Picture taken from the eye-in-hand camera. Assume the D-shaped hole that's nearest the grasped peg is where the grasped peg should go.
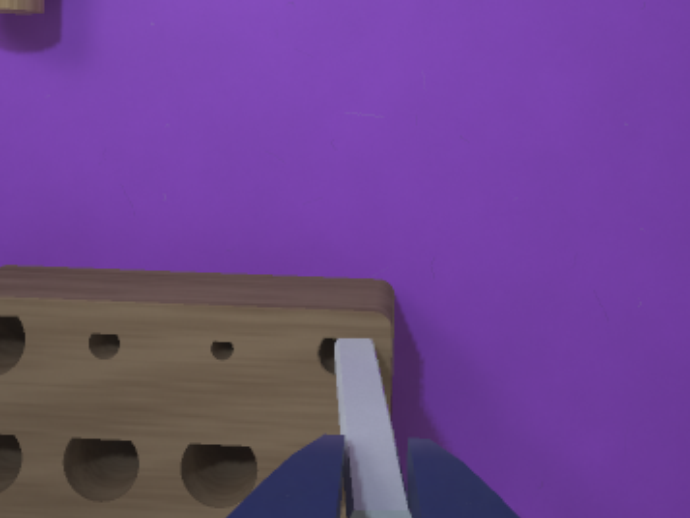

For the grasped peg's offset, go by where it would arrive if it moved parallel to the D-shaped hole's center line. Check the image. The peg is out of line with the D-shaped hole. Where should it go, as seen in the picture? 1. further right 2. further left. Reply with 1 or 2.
2

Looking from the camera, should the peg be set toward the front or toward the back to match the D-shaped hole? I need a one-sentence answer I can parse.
It should be set toward the back.

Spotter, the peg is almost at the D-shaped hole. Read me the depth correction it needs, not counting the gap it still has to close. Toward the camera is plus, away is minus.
-2 mm

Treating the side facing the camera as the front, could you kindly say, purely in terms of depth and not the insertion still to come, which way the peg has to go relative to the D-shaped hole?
Toward the back

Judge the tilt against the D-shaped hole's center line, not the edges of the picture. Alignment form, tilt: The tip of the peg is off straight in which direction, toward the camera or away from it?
The tip is off straight by 2° away from the camera.

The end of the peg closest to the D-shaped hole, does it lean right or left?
It leans left.

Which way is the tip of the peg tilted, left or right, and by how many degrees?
Left, 7 degrees
